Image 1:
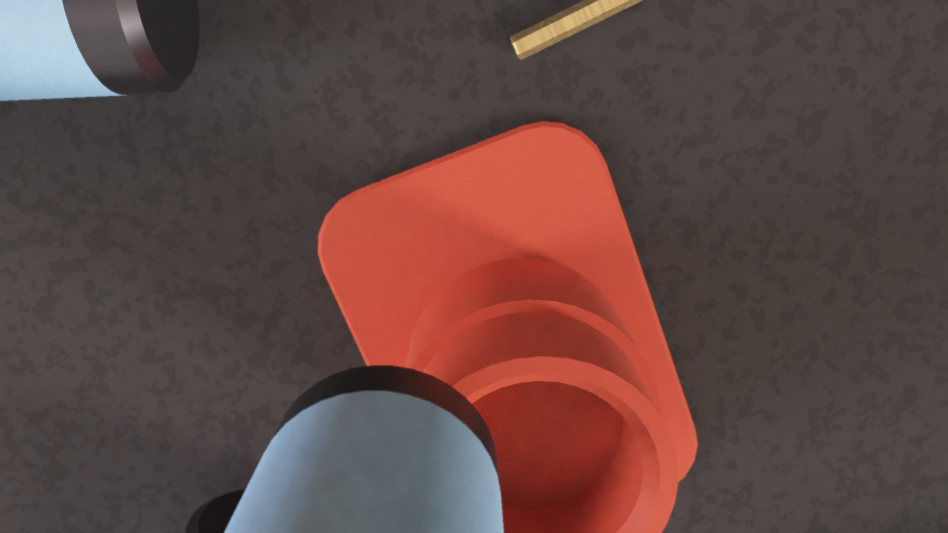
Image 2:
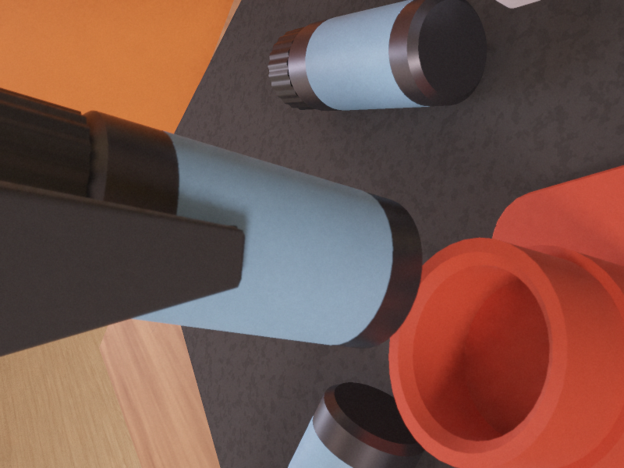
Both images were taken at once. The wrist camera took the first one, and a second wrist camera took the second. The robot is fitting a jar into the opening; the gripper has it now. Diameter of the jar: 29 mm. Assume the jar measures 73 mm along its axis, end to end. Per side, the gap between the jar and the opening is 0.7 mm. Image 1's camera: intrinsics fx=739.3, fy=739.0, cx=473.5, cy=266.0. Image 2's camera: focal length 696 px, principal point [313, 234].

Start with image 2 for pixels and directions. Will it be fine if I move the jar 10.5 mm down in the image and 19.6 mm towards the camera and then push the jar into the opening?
Yes. It's already straight, so go ahead.
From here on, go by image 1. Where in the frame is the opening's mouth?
[539, 484]
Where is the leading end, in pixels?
[386, 460]
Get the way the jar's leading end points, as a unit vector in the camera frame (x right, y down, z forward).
[-0.01, -0.28, 0.96]
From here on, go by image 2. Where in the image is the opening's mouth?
[466, 349]
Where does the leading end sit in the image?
[375, 273]
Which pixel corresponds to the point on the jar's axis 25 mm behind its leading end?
[266, 250]
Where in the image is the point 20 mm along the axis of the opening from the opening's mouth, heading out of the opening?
[380, 336]
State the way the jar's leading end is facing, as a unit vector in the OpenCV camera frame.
[0.80, 0.19, 0.57]
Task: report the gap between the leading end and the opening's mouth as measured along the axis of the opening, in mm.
6.6 mm
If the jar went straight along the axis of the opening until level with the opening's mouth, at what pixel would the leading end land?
[400, 279]
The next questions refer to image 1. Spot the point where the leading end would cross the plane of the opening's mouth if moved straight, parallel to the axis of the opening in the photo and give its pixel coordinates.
[391, 435]
